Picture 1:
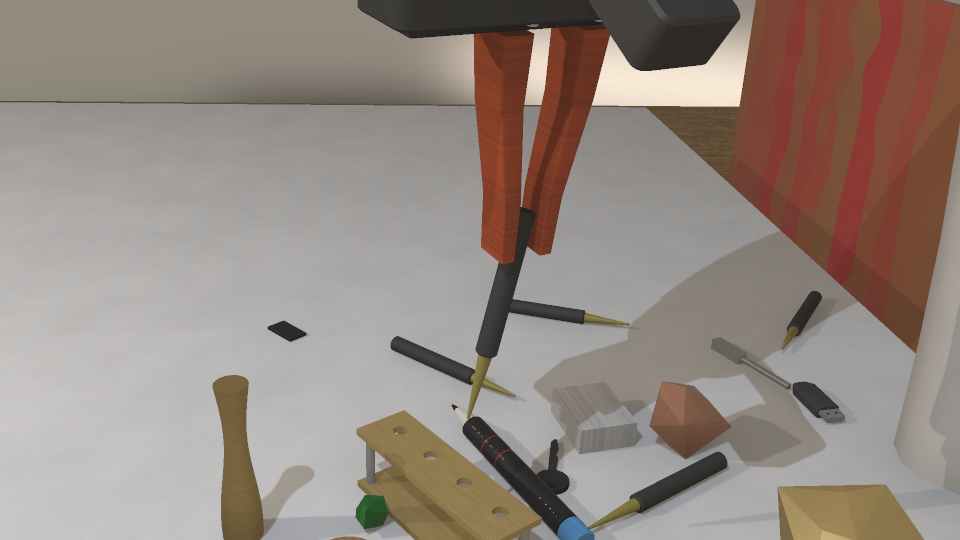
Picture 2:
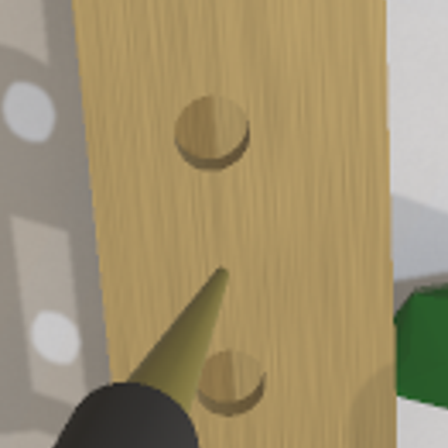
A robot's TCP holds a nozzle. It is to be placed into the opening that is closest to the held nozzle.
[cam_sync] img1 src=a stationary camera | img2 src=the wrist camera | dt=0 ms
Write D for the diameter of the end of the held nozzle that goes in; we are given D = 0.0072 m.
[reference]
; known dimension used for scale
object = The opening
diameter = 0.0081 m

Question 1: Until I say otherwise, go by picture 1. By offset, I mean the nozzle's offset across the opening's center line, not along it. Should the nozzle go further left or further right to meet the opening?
left

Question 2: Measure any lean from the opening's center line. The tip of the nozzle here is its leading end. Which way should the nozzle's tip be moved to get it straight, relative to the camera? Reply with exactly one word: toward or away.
away

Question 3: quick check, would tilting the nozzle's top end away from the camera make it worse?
yes

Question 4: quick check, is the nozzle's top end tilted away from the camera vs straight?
yes

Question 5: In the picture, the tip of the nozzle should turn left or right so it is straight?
right

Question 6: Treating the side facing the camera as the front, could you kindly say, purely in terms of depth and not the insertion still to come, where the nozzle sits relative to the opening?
Behind it
